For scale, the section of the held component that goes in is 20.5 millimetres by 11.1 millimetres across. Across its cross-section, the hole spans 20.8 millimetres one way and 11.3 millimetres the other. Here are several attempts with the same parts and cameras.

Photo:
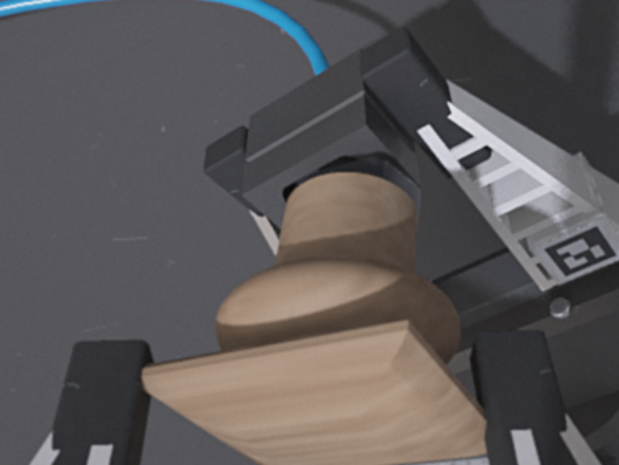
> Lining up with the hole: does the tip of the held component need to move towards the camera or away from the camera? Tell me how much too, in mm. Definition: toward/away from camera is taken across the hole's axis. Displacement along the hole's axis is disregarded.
away, 3 mm
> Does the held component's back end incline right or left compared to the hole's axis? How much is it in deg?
left, 8°
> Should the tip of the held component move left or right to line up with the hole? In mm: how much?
left, 4 mm
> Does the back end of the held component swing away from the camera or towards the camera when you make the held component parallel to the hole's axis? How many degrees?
towards, 5°
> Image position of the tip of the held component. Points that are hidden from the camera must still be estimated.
(355, 184)
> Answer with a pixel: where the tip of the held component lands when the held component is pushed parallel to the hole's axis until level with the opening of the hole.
(355, 177)
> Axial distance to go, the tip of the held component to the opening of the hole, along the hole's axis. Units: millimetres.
2 mm

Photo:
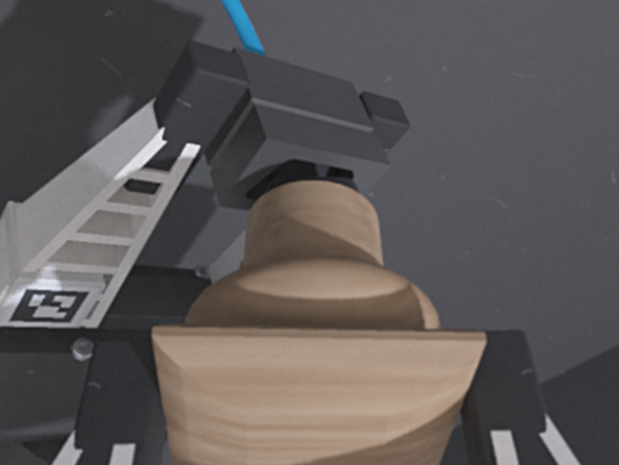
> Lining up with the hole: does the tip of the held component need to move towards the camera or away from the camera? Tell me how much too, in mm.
0 mm
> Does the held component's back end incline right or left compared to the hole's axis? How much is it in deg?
left, 14°
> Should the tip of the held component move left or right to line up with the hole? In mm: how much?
0 mm
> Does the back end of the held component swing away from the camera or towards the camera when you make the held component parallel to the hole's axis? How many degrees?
away, 13°
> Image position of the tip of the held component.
(312, 198)
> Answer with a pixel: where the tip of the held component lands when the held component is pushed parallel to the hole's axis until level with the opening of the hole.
(307, 185)
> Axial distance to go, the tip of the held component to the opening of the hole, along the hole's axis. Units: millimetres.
3 mm

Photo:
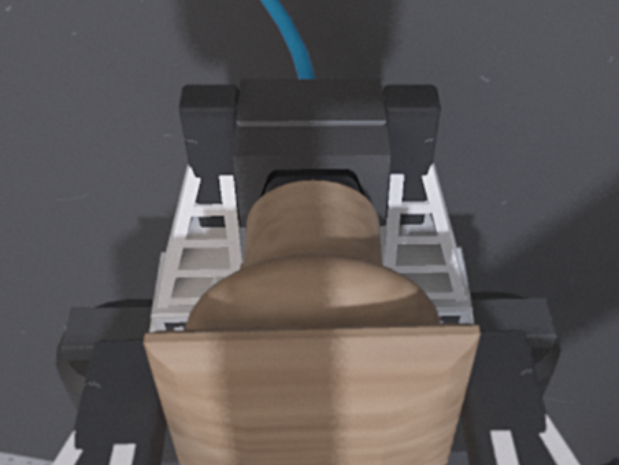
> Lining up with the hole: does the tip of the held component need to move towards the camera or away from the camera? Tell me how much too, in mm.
0 mm
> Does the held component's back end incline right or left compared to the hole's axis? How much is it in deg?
0°
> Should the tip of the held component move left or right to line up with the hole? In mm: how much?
0 mm
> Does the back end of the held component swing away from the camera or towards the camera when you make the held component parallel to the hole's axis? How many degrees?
0°
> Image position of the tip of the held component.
(312, 198)
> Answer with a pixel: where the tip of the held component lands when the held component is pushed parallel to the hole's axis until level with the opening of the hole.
(312, 193)
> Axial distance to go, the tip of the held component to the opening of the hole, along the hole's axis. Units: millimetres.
1 mm

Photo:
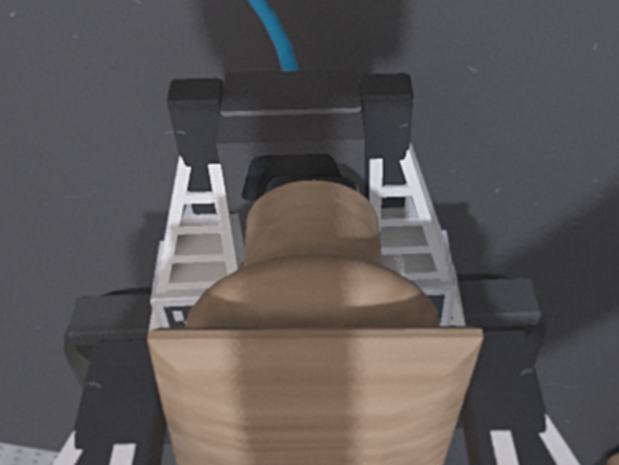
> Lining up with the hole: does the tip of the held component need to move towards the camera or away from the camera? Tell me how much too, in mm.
away, 4 mm
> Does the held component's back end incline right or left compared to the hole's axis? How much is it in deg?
0°
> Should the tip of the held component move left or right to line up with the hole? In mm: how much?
left, 3 mm
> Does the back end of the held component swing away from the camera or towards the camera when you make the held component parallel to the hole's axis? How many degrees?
0°
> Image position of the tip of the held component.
(312, 198)
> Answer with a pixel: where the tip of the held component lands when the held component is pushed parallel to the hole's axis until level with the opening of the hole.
(312, 161)
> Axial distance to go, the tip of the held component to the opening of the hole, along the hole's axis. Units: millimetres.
10 mm

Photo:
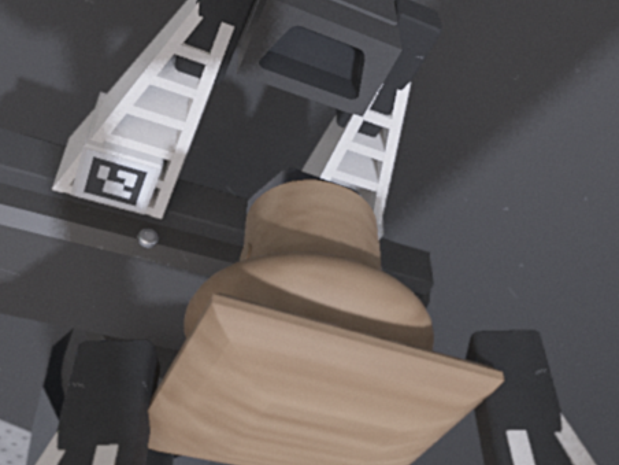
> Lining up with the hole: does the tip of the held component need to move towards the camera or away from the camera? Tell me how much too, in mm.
towards, 11 mm
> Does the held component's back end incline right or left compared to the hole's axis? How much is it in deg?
0°
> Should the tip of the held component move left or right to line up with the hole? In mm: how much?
right, 2 mm
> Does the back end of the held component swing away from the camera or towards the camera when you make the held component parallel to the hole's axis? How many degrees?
0°
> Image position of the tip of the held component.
(312, 199)
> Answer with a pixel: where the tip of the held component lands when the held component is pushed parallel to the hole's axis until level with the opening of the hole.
(311, 110)
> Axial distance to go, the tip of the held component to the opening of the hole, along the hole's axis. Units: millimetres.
26 mm

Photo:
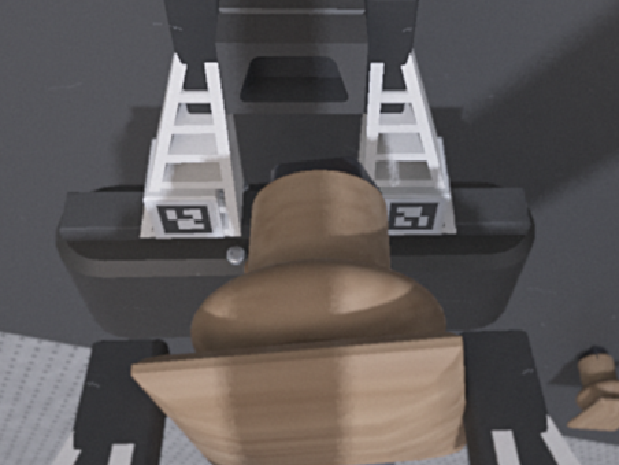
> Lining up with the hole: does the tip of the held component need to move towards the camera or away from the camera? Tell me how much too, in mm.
towards, 3 mm
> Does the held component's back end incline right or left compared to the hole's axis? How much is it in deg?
left, 1°
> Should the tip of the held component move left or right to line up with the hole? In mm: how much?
left, 5 mm
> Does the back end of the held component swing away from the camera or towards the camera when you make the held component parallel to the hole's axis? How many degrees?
0°
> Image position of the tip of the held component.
(320, 180)
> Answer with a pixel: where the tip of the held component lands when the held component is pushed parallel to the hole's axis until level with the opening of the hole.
(318, 92)
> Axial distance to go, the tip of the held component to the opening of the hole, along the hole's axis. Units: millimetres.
21 mm

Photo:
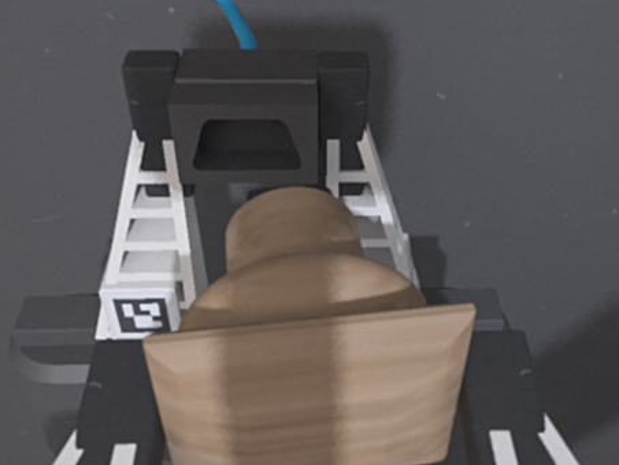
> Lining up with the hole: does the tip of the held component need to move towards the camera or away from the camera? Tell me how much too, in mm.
towards, 4 mm
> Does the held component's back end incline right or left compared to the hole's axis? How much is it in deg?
right, 6°
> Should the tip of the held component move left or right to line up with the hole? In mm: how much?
left, 8 mm
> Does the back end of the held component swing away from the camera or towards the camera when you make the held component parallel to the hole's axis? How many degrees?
towards, 2°
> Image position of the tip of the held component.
(288, 209)
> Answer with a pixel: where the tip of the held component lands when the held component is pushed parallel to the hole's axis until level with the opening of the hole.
(289, 166)
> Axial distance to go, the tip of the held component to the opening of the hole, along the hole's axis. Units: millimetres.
13 mm

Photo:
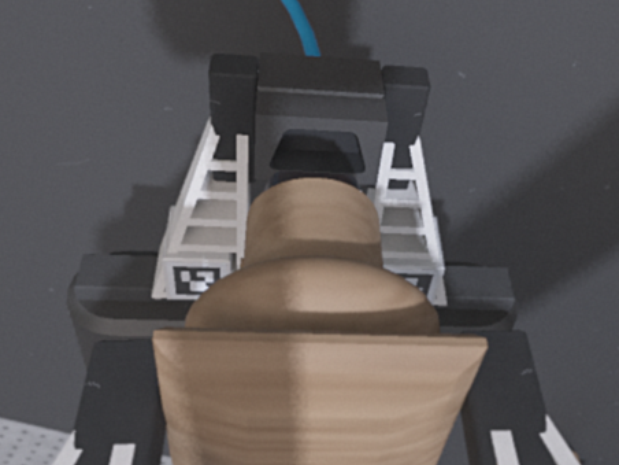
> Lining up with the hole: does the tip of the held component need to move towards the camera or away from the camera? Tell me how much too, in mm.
away, 11 mm
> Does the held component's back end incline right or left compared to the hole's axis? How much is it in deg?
0°
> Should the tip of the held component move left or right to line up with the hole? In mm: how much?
right, 1 mm
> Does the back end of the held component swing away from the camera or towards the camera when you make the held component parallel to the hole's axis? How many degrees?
towards, 2°
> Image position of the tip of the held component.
(312, 194)
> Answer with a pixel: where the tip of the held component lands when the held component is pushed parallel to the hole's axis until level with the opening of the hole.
(311, 108)
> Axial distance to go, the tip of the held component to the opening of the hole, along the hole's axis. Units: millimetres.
25 mm
